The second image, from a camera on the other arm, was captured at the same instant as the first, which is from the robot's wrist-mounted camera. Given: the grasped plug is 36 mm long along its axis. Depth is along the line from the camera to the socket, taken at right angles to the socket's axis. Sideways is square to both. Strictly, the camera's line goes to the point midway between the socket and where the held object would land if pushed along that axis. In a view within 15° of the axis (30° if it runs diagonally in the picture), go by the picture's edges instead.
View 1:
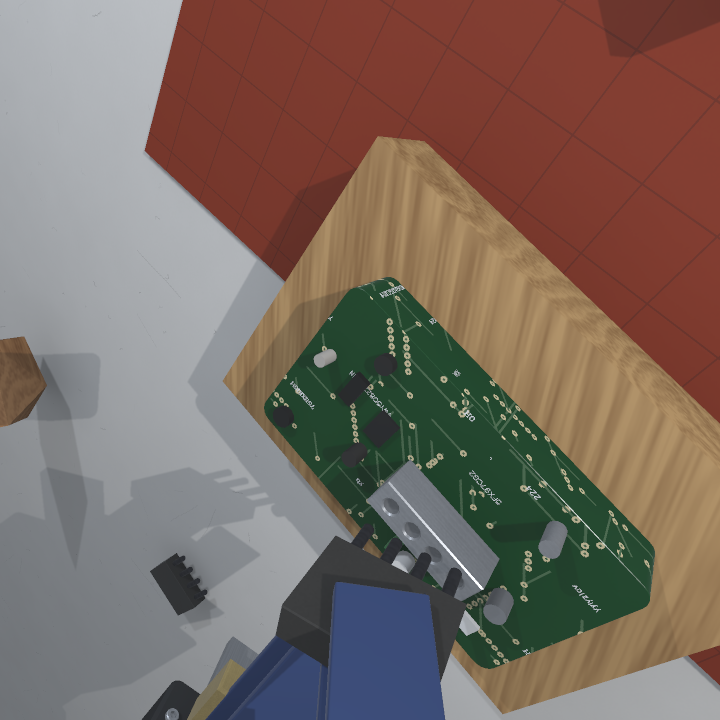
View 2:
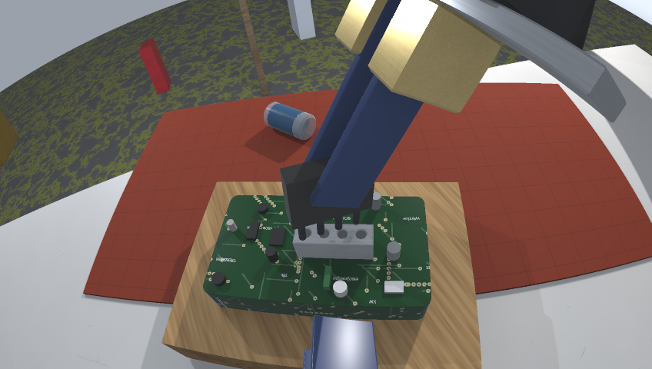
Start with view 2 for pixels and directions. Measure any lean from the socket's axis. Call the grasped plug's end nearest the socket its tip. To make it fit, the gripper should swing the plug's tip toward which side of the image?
Right

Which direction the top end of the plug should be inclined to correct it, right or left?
It should be inclined to the left.

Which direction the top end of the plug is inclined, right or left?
It is inclined to the right.

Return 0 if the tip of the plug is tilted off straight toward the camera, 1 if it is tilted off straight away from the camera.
0

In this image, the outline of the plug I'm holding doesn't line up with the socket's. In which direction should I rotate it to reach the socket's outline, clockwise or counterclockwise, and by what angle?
Clockwise, 26°.

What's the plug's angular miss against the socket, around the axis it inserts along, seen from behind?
26 degrees counterclockwise

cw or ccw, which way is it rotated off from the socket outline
ccw

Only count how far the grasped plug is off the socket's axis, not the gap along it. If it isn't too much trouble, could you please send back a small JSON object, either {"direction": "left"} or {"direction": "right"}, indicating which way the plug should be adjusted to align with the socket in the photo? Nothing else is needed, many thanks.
{"direction": "right"}
